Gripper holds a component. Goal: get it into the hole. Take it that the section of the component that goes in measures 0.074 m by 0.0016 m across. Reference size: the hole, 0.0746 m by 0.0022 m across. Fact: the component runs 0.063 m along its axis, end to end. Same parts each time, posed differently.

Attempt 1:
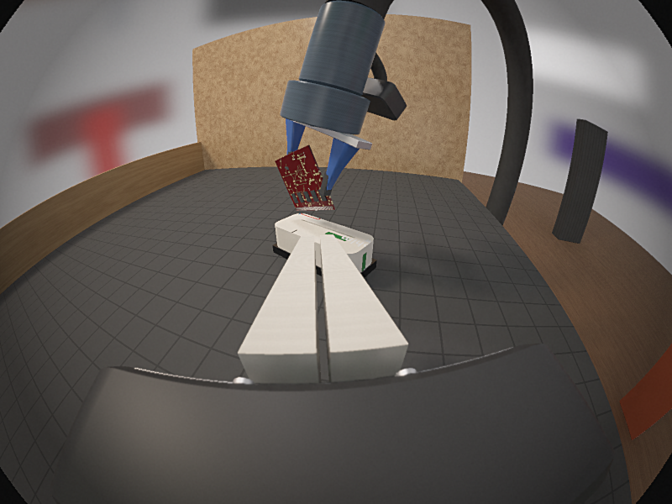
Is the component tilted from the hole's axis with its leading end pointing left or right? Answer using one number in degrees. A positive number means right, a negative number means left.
20
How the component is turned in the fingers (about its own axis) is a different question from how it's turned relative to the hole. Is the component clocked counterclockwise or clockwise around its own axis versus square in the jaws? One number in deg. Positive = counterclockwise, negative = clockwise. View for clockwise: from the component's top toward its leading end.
6
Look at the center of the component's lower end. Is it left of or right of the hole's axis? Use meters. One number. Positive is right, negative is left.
-0.0127
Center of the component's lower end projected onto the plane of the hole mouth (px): (314, 228)
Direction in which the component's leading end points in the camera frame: [0.36, 0.85, 0.39]

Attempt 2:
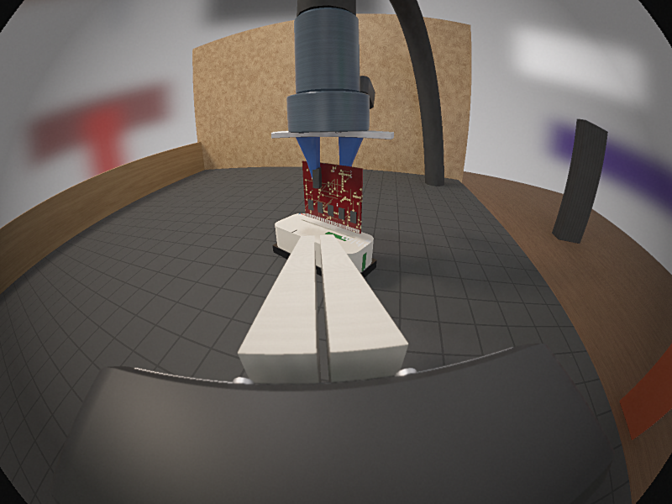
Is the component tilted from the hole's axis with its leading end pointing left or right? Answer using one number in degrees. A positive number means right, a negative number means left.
1
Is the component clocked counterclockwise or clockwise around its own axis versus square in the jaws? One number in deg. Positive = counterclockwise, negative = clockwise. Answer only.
-18
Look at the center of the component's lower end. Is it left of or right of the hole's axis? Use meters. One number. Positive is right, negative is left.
0.0052
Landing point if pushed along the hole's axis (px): (331, 230)
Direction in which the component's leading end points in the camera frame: [0.02, 0.86, 0.51]

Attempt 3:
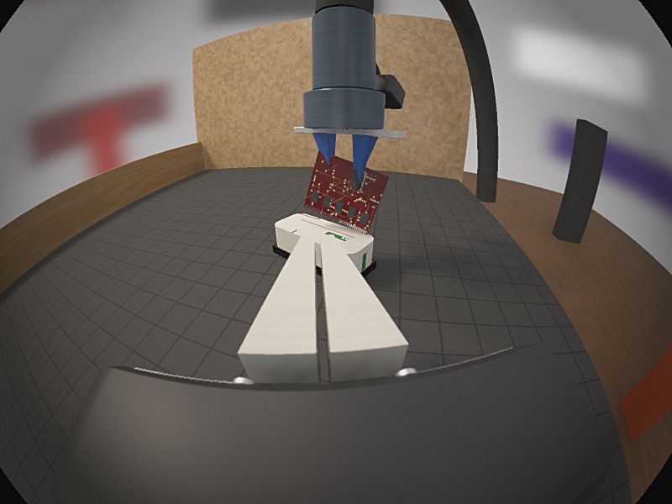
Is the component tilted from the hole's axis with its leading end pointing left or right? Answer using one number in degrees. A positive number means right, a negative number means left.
-16
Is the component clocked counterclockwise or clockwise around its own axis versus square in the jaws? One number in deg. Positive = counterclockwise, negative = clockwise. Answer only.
16
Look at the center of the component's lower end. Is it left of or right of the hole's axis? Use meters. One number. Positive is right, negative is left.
0.0088
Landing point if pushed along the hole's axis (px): (334, 229)
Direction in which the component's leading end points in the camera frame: [-0.27, 0.81, 0.52]

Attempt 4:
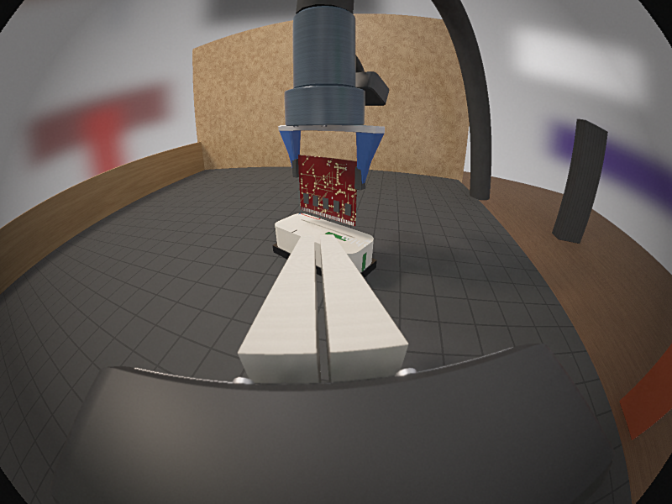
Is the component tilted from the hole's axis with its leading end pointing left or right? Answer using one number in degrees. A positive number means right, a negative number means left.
0
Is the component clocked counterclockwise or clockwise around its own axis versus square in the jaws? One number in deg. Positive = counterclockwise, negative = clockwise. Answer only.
0
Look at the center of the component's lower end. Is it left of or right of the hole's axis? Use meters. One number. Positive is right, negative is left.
0.0000
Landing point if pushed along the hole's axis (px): (326, 228)
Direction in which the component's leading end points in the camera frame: [0.00, 0.86, 0.50]

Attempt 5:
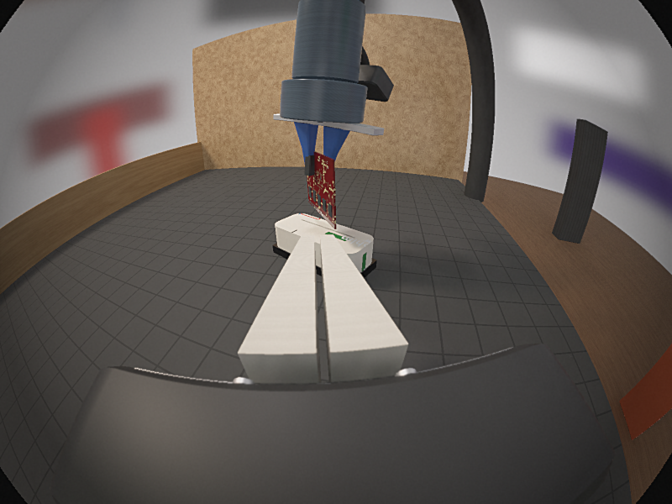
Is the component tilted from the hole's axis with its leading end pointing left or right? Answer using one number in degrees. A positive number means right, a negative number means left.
2
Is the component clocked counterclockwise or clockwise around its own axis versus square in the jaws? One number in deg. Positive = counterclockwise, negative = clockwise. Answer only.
-28
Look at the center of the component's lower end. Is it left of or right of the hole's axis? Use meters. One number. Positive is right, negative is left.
-0.0053
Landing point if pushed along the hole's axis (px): (321, 230)
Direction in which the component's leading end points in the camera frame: [0.03, 0.84, 0.55]

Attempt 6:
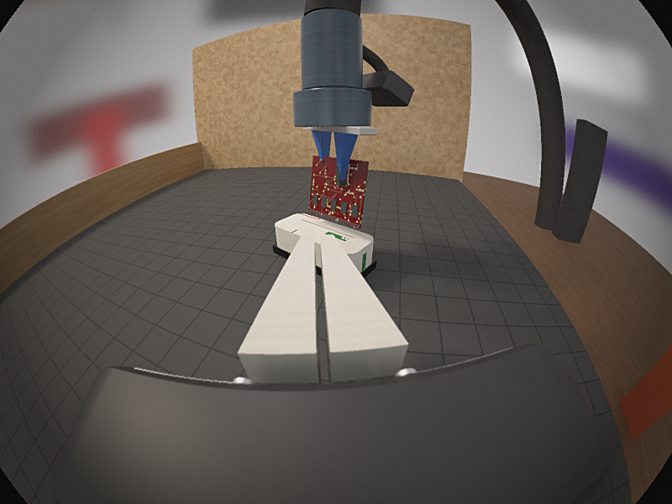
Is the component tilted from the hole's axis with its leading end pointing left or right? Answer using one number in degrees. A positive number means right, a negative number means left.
-5
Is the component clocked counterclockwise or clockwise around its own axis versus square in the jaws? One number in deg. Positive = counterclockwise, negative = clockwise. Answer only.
16
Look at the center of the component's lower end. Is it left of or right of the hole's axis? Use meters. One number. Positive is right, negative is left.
0.0068
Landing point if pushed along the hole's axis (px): (332, 230)
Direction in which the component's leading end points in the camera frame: [-0.09, 0.92, 0.38]

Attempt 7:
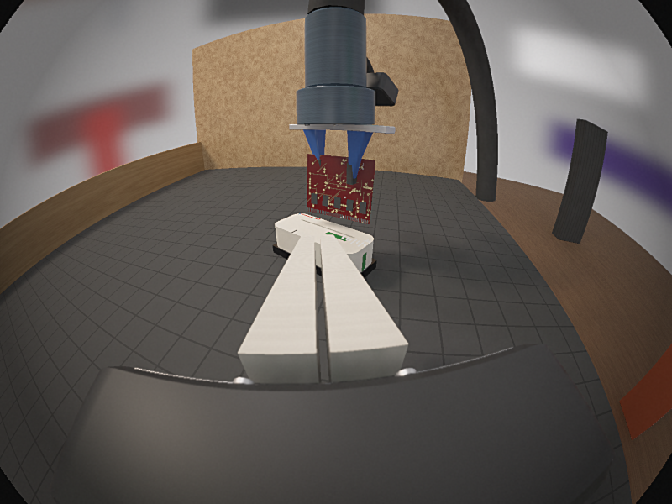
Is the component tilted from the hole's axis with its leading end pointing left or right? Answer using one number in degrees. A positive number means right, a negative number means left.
-3
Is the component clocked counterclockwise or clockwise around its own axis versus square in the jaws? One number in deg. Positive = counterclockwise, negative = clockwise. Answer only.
12
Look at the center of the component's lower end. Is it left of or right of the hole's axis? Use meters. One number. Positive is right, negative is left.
0.0109
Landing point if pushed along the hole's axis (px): (336, 228)
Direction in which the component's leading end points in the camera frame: [-0.04, 0.89, 0.45]

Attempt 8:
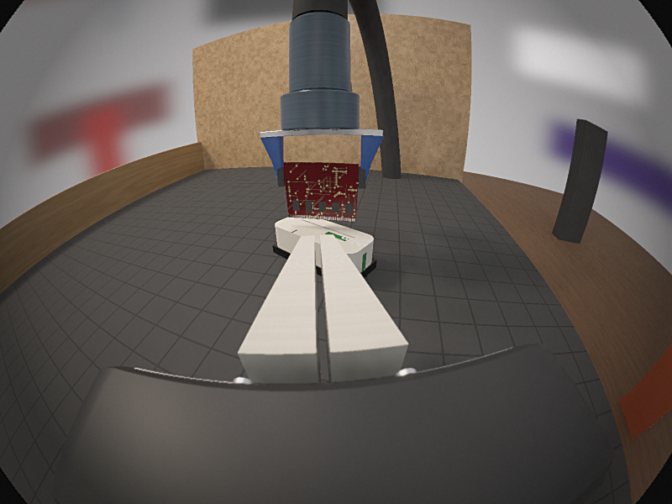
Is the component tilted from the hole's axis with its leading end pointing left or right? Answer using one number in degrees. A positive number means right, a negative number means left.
0
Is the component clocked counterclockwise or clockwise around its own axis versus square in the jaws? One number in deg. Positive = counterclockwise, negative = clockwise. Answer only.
0
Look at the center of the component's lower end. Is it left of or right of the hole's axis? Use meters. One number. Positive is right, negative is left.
-0.0045
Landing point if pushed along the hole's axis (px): (321, 226)
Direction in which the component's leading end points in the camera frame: [0.01, 0.79, 0.61]
